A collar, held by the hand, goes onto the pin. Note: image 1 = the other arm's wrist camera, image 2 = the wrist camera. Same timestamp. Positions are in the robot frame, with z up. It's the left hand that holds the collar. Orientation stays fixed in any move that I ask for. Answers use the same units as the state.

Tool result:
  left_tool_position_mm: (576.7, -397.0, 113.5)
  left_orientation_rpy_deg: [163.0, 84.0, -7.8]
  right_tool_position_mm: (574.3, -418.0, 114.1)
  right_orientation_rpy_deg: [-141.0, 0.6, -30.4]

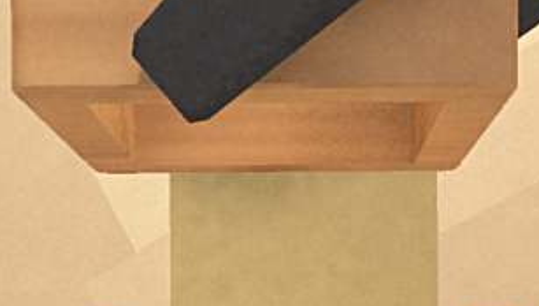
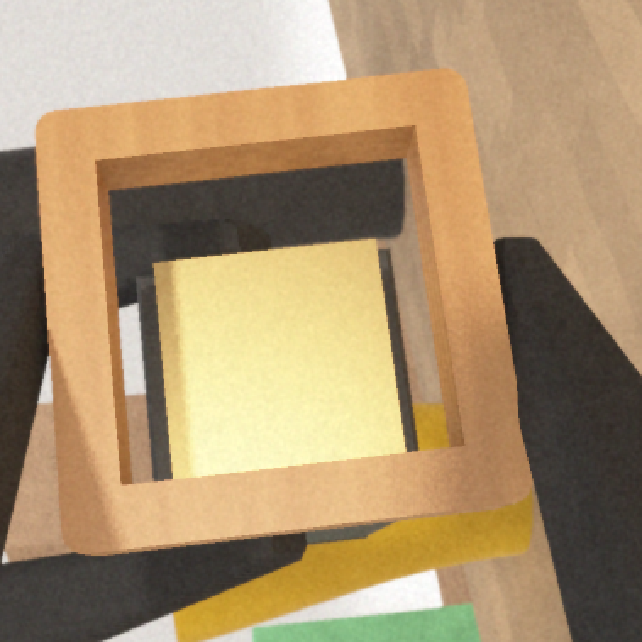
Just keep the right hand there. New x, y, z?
(574.3, -418.0, 114.1)
